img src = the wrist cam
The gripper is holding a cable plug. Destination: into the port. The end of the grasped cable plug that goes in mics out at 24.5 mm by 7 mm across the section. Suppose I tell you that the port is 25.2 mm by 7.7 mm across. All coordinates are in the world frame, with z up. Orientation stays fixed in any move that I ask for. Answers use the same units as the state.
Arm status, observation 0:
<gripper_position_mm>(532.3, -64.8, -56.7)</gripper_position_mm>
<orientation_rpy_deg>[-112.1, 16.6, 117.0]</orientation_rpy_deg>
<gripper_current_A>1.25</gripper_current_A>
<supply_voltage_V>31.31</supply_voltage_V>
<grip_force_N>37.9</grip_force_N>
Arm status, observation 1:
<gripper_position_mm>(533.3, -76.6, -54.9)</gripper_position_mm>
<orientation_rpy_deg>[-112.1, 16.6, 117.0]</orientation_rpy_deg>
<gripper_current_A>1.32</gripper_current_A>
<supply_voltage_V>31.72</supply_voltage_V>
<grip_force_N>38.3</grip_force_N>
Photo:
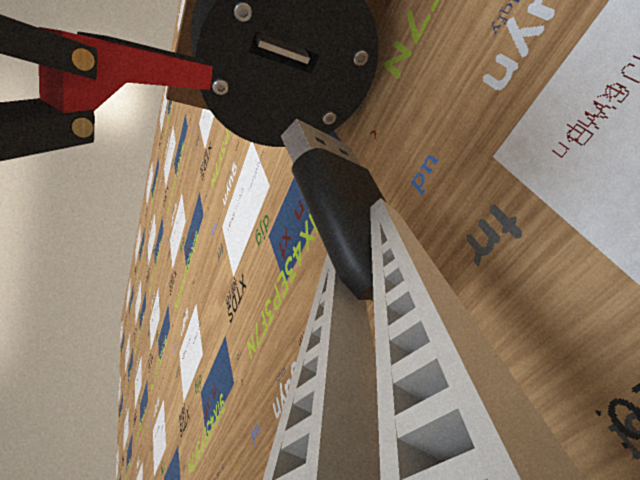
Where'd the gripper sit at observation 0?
(532.3, -64.8, -56.7)
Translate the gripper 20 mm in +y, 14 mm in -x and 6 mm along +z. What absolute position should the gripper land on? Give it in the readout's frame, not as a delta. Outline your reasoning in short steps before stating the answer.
Now at (533.3, -76.6, -54.9)
Move by (-14.0, 20.0, 6.0)
x: 533.3 - 14.0 = 519.3
y: -76.6 + 20.0 = -56.6
z: -54.9 + 6.0 = -48.9
Answer: (519.3, -56.6, -48.9)
